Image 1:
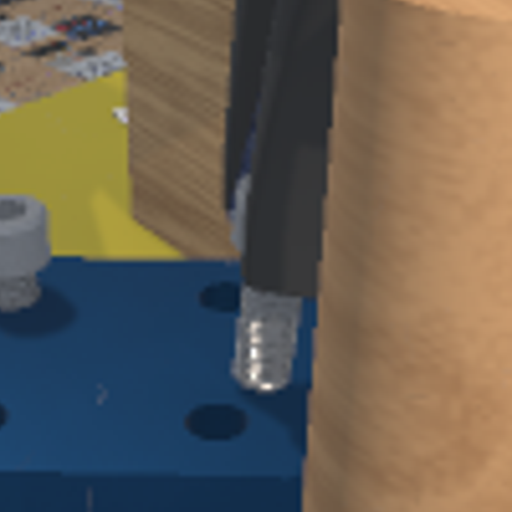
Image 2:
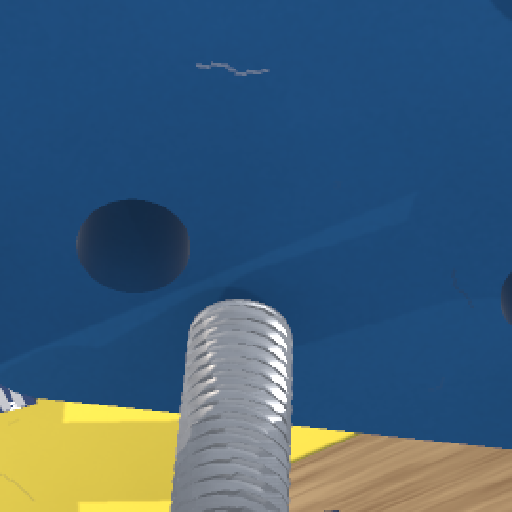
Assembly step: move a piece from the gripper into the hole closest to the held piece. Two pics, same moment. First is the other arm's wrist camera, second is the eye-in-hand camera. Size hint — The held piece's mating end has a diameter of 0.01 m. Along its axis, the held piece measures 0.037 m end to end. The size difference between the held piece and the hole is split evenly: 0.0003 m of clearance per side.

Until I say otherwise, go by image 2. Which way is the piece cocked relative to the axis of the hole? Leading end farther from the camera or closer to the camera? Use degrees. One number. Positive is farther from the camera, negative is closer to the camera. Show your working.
Leading end at (240, 335)
10 mm back along its center line: (235, 417)
If it were straight, that would be at (241, 409)
The difference has a component of 8.7 px farther from the camera
At about 8.83 px/mm, that's 8.7 / 8.83 = 1.0 mm
Its rear end leans asin(1.0 / 10) = 6° that way, so its leading end points closer to the camera
=> -6

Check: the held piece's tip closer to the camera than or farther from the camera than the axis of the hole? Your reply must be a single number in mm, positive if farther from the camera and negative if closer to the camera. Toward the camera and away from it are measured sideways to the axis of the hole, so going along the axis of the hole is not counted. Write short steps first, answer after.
Image 2: leading end at (240, 335), hole at (133, 246)
Image 1: leading end at (261, 375), hole at (216, 421)
Let g be the gap along the axis, d the offset away from image 2's camera, and s the offset to the right in image 2
s ≈ 10.3 mm
In image 2 it looks 7.2 mm out along the axis: 0.59 g + 0.81 d - 0.05 s = 7.2
In image 1 it looks 7.9 mm out along the axis: 0.81 g + 0.03 d + 0.58 s = 7.9
Solving: g = 2.1 mm, d = 8.0 mm
=> 8.0

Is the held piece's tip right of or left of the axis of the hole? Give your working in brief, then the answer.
Leading end at (240, 335), hole at (133, 246)
Gap along the axis ≈ 2.1 mm
Pushed straight in, it lands at (240, 320)
Its miss has a component of 109.8 px right
Scale that way ≈ 10.66 px/mm
Offset = 109.8 / 10.66 = 10.3 mm
=> right
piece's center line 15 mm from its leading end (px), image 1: (271, 302)
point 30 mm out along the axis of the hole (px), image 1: (215, 263)
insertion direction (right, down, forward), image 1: [0.04, 0.75, 0.66]
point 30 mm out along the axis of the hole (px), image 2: (109, 489)
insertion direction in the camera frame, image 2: [0.00, -0.43, 0.90]
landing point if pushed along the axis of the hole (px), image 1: (261, 385)

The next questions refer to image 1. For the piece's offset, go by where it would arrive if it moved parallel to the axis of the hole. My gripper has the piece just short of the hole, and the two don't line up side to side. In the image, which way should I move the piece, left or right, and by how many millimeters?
Left, 7.4 mm

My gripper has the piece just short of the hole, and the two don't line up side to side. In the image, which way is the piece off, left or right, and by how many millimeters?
Right, 7.4 mm
